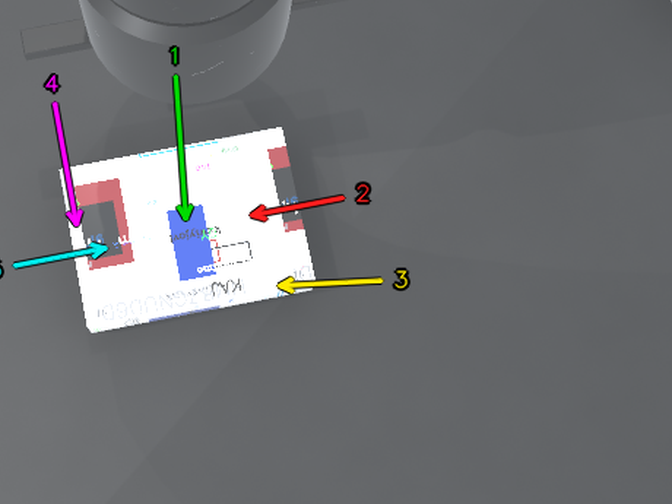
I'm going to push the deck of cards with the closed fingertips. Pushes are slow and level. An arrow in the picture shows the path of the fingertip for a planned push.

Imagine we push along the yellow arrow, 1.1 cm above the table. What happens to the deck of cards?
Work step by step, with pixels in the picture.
The push goes from [380, 280] to [280, 285].
In the picture, it goes mostly left.
The center of mass is at [186, 230].
The push's line passes below the center of mass.
Pushing left, below the center of mass, turns it clockwise.
Answer: It slides, and turns clockwise by about 10° (seen from above).
